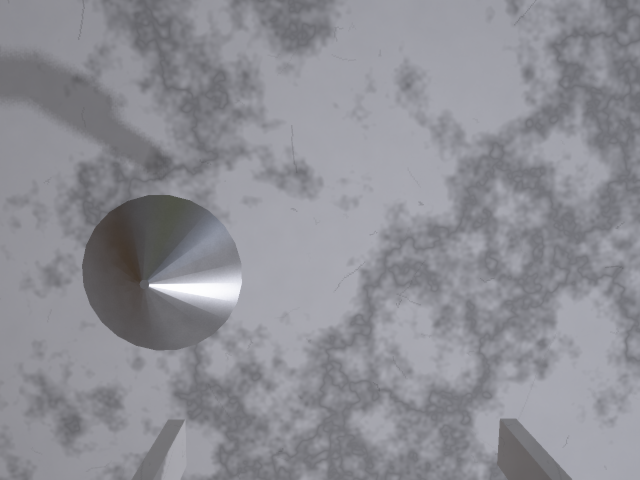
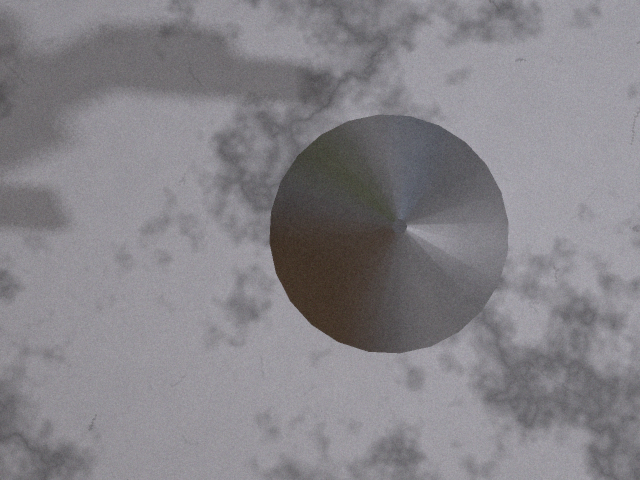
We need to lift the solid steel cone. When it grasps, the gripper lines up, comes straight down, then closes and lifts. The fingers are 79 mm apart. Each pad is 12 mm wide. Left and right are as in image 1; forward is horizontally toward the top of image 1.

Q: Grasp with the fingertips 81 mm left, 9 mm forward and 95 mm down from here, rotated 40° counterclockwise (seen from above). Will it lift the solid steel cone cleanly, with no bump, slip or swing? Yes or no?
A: No
